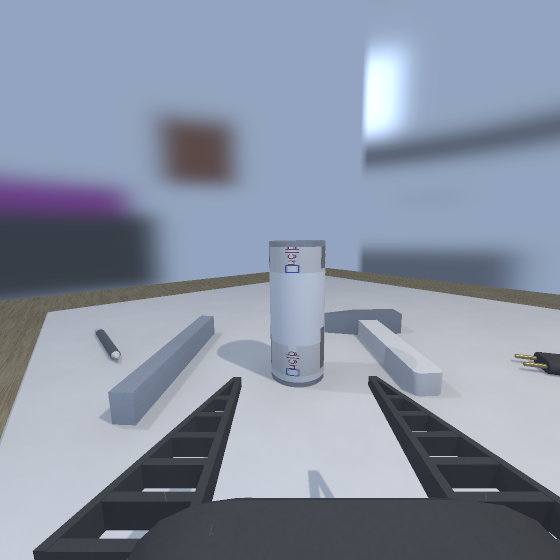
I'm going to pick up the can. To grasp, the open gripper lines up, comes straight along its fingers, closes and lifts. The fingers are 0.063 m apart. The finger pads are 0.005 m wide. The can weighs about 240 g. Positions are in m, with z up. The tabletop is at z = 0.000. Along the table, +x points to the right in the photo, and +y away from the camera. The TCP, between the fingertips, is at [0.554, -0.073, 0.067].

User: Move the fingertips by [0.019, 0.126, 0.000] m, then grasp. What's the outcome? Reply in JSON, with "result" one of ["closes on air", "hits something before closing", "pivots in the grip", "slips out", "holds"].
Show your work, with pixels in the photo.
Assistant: Open fingertips: [279, 311] and [345, 310]
Their height above the table: 0.067 m
Way in: a finger hits the can at [279, 318].
Answer: {"result": "hits something before closing"}

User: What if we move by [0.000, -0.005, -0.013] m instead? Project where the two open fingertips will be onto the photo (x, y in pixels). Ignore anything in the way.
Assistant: [241, 411] and [370, 410]

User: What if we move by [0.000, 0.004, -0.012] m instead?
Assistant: [243, 399] and [364, 398]

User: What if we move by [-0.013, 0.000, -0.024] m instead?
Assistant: [217, 424] and [340, 423]

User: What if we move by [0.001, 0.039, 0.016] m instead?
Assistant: [251, 325] and [350, 324]

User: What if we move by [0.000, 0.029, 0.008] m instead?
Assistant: [247, 343] and [353, 342]

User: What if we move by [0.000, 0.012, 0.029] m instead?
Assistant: [242, 318] and [363, 317]

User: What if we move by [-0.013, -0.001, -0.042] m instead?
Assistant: [218, 457] and [339, 456]
